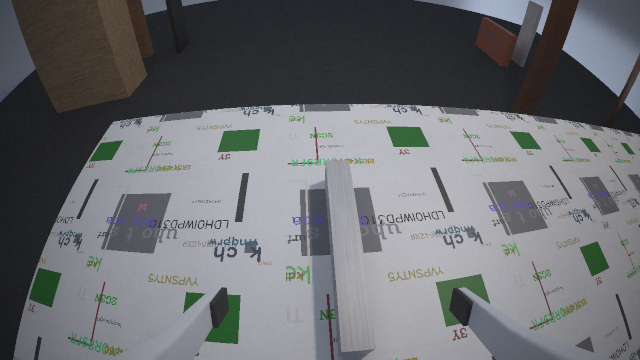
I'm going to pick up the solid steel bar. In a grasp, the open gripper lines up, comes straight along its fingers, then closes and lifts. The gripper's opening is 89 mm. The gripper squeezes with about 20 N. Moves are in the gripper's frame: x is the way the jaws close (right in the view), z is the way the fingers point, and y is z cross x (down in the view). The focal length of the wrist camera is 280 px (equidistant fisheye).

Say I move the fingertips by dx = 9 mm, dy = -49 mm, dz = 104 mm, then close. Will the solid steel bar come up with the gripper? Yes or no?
No

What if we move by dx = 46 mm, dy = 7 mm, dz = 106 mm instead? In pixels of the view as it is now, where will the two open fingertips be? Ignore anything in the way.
(333, 244) and (444, 242)

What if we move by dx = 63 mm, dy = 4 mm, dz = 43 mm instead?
(370, 273) and (507, 263)

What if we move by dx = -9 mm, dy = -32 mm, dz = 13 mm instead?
(213, 211) and (428, 216)

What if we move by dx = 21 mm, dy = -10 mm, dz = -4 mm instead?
(277, 283) and (500, 274)

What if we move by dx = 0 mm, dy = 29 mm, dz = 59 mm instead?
(260, 297) and (403, 298)

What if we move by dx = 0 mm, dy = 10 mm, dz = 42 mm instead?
(252, 281) and (416, 282)
